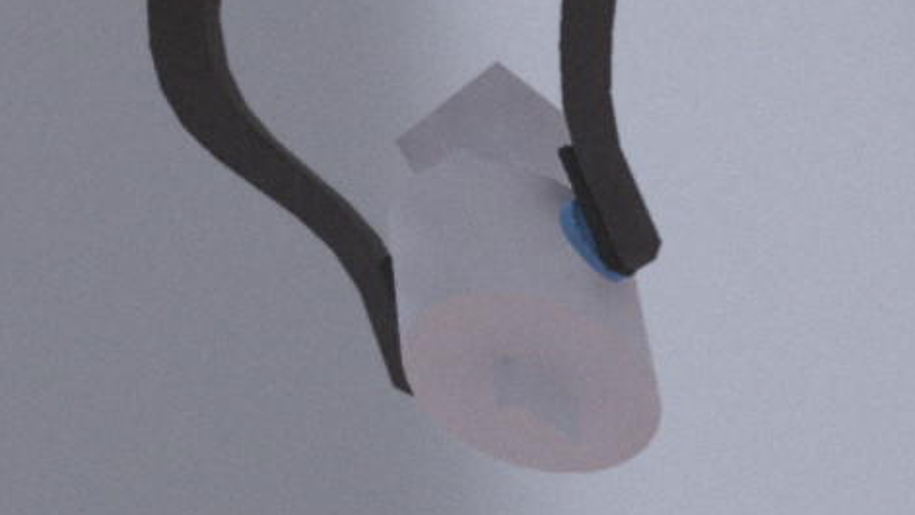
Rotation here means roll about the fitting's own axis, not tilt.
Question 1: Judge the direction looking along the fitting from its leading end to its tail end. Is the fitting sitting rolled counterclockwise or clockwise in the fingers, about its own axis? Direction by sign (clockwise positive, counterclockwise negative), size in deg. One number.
-5
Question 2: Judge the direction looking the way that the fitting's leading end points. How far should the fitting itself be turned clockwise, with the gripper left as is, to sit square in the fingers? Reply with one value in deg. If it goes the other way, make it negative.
-5
